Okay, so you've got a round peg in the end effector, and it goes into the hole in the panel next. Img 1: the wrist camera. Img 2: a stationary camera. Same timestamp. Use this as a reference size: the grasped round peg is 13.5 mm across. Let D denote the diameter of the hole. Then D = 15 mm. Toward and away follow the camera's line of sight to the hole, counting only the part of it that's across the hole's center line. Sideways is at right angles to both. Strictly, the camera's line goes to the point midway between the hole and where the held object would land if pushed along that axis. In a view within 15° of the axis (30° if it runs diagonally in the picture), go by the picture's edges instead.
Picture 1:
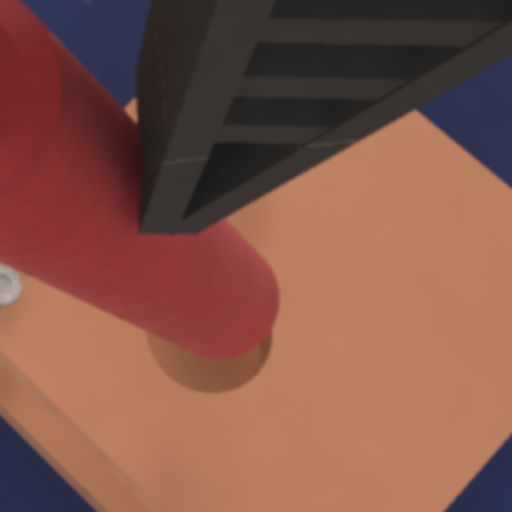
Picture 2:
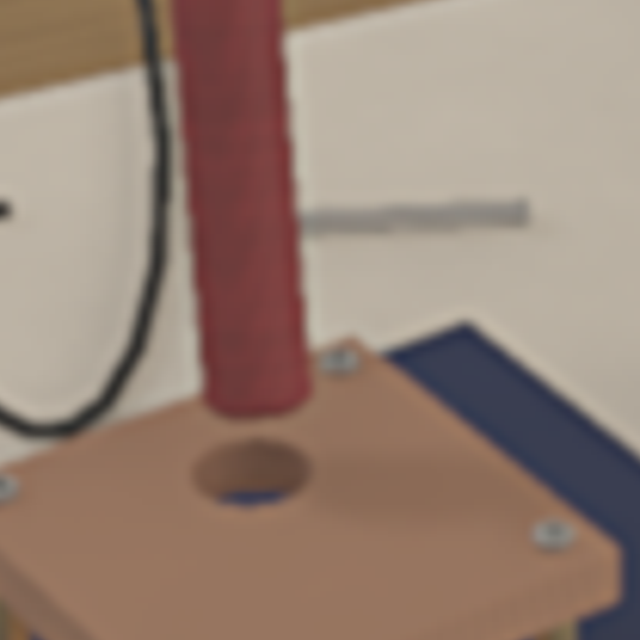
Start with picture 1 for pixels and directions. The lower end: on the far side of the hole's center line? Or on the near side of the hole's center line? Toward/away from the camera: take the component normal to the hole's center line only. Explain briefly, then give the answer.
Picture 1: lower end at [221, 300], hole at [209, 330]
Picture 2: lower end at [258, 411], hole at [252, 472]
Let g be the gap along the axis, d the offset away from picture 1's camera, and s the offset to the right in picture 1
s ≈ -0.6 mm
In picture 1 it looks 3.6 mm out along the axis: 0.29 g + 0.96 d + 0.01 s = 3.6
In picture 2 it looks 7.4 mm out along the axis: 0.83 g - 0.42 d - 0.37 s = 7.4
Solving: g = 9.2 mm, d = 1.0 mm
Answer: far side
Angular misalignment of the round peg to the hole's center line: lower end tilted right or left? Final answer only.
right
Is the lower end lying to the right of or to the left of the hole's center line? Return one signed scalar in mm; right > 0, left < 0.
-0.6
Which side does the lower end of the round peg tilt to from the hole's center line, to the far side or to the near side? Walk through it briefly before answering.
Lower end at [221, 300]
50 mm back along its center line: [105, 216]
If it were straight, that would be at [324, 128]
The difference has a component of 170.2 px to the near side
At about 11.96 px/mm, that's 170.2 / 11.96 = 14.2 mm
Its top leans asin(14.2 / 50) = 16° that way, so its lower end points to the far side
Answer: far side
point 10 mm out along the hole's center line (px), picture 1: [222, 308]
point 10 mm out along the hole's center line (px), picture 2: [248, 404]
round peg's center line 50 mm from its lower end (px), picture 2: [226, 6]
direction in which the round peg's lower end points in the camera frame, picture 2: [0.04, 0.98, 0.18]
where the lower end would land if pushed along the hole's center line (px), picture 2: [261, 472]
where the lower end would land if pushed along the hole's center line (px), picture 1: [208, 320]
